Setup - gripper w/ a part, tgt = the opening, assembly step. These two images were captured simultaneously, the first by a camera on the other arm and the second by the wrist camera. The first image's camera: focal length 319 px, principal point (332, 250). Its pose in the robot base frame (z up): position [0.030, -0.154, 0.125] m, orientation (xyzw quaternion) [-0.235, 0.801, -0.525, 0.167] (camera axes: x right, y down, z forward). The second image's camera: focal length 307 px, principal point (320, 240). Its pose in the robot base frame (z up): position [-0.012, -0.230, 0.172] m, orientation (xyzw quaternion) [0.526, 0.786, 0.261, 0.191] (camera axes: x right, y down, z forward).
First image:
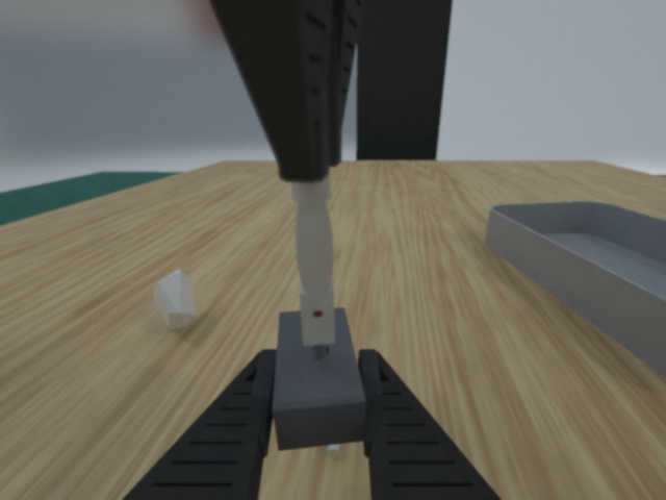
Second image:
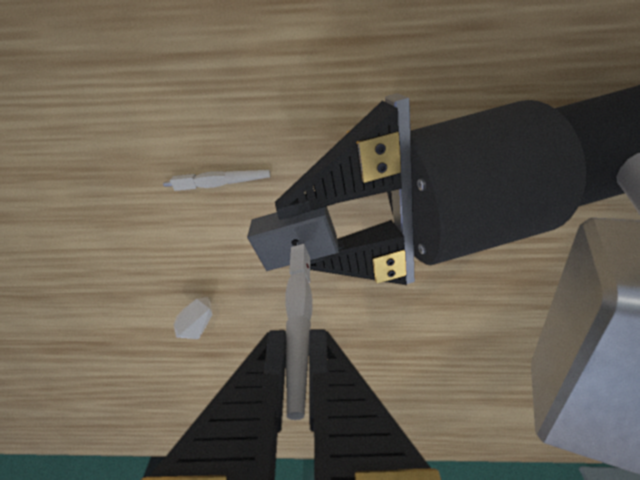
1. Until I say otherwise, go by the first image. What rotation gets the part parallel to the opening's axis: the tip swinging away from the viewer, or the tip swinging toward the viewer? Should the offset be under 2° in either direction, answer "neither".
neither
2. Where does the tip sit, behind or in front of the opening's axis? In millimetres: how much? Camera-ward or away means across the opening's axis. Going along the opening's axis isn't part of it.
2.3 mm in front
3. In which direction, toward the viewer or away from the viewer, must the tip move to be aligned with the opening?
Away
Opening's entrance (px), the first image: (322, 349)
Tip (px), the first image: (319, 355)
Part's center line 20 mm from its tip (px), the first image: (316, 294)
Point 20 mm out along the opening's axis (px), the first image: (319, 289)
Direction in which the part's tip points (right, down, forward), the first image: [0.02, 0.90, 0.44]
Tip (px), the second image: (301, 243)
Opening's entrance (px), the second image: (295, 242)
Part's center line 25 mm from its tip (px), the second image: (299, 282)
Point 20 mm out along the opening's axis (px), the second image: (293, 273)
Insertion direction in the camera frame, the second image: [-0.03, -0.60, 0.80]
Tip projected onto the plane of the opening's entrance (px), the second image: (301, 242)
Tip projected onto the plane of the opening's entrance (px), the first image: (319, 356)
